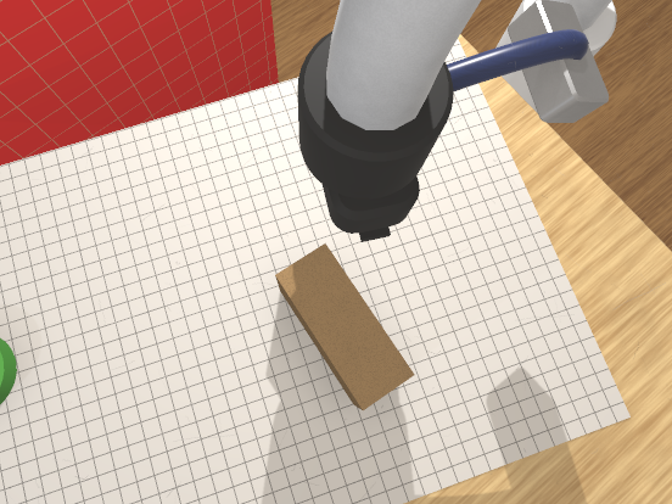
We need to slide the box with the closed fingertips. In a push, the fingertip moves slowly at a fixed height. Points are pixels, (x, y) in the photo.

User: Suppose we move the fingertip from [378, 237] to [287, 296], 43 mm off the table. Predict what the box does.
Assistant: It slides, and turns counterclockwise by about 40° (seen from above).
